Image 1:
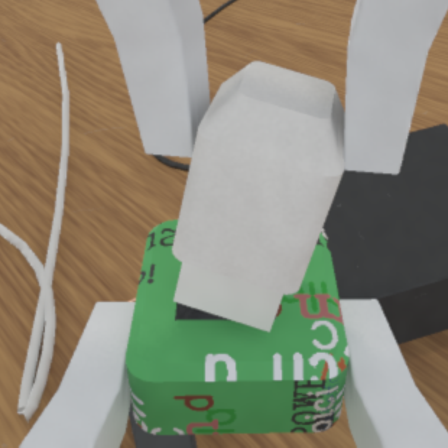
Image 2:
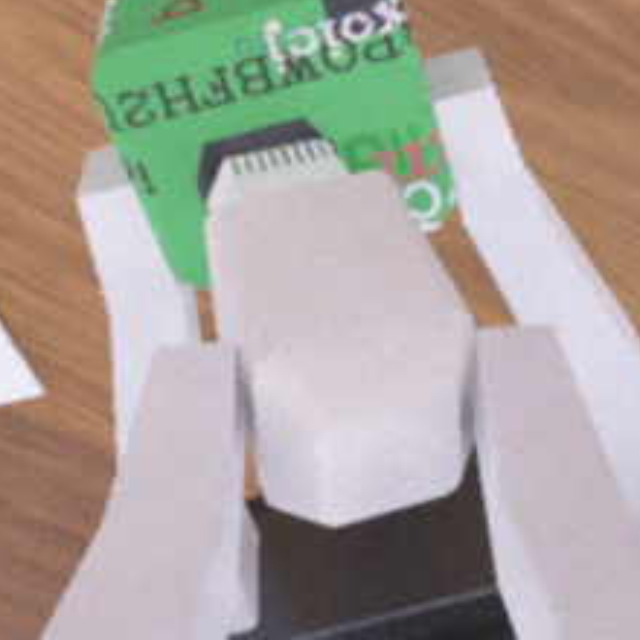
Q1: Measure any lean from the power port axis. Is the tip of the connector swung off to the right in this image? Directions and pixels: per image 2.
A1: No.

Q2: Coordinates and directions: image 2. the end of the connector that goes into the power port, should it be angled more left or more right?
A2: right

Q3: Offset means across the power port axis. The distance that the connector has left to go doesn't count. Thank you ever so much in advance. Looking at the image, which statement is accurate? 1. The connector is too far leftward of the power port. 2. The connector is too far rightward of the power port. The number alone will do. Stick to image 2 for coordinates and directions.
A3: 2

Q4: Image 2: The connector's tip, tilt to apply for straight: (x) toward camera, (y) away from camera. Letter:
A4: x

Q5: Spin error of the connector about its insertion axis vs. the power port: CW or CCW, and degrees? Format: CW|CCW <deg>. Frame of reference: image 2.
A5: CW 13

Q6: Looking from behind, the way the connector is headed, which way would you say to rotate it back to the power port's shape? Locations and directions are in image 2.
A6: Counterclockwise.

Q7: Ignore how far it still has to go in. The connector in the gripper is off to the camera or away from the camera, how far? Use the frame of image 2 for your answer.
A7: Away from the camera, 1.4 mm.

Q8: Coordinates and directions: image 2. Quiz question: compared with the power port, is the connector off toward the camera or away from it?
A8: Away from it

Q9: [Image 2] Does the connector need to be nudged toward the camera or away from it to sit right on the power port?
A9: Toward it
